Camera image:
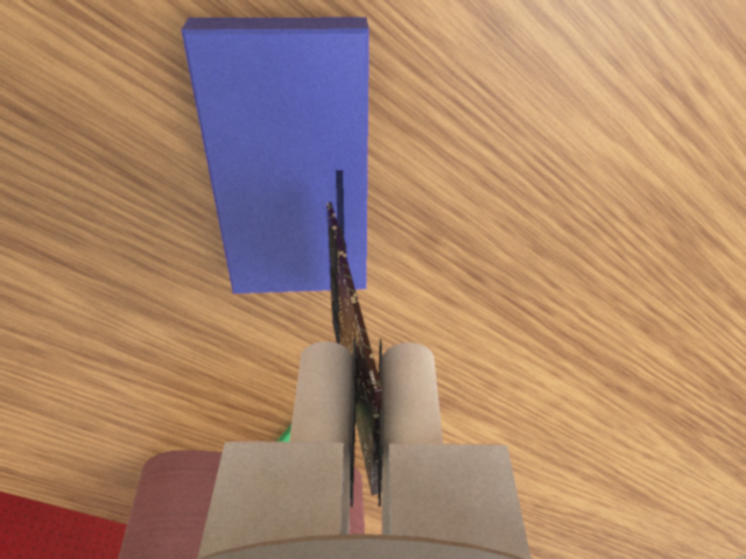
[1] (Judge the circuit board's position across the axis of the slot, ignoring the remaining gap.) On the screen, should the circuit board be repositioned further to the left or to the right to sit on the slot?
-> It should be repositioned further to the right.

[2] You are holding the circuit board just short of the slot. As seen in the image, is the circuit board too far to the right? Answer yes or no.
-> No

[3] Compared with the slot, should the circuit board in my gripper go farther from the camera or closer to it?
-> It should go closer to the camera.

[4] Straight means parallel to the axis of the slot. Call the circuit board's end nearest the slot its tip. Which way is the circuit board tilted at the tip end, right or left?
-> Left

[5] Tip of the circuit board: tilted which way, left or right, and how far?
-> 8° to the left
